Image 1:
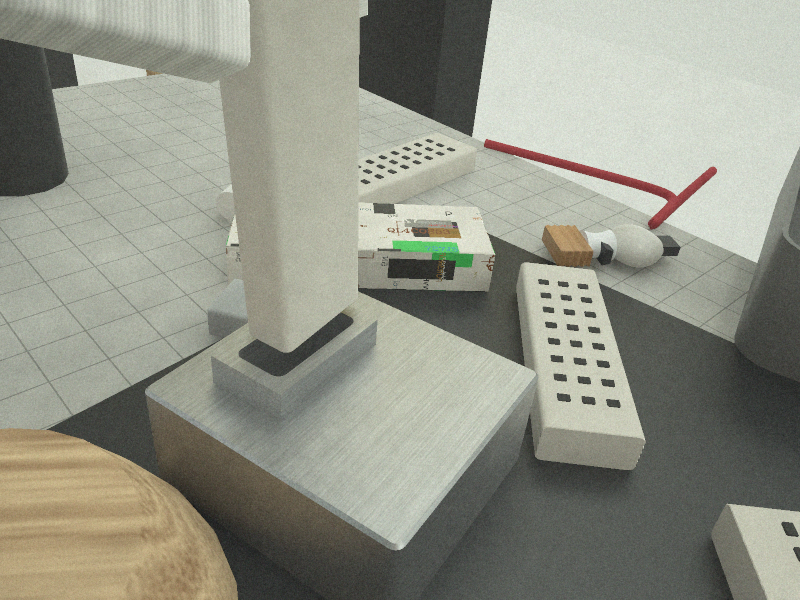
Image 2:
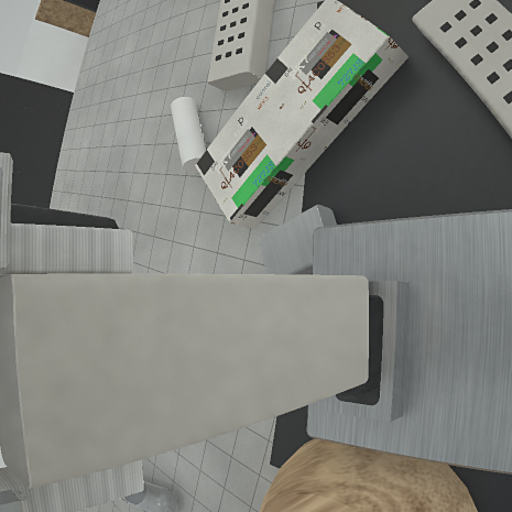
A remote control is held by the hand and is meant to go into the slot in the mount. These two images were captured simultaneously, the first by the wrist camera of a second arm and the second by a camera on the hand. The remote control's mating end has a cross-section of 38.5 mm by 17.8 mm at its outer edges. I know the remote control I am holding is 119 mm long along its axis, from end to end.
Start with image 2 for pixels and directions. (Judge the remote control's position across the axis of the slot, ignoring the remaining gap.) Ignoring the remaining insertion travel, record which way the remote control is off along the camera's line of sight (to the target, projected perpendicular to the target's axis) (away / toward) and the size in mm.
Away, 2.2 mm

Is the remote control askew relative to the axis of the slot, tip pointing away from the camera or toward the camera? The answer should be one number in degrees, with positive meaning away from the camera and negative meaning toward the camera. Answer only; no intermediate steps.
-0.7

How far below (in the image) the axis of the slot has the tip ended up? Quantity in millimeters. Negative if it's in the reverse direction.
-7.7

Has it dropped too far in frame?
No

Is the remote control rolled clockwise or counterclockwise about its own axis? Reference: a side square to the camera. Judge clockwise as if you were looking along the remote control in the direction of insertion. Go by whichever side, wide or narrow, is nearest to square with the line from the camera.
Clockwise

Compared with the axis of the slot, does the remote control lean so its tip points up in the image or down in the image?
Up

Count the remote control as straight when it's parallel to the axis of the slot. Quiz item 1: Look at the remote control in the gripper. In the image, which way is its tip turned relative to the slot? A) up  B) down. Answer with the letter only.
A
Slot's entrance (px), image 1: x=298, y=336
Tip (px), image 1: x=305, y=314
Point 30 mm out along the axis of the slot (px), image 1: x=298, y=258
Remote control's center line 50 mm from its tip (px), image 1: x=298, y=181
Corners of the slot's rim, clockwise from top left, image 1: x=233, y=354, x=314, y=299, x=357, y=320, x=279, y=379
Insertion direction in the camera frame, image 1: [-0.08, 0.82, 0.56]
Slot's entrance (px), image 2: x=358, y=349
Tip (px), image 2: x=347, y=329
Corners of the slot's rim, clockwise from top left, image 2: x=338, y=295, x=383, y=295, x=379, y=406, x=334, y=399
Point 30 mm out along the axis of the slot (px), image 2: x=313, y=355
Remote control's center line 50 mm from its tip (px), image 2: x=256, y=345
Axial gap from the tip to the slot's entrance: 3.5 mm
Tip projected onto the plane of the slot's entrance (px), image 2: x=352, y=329
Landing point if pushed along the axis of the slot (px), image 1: x=305, y=322
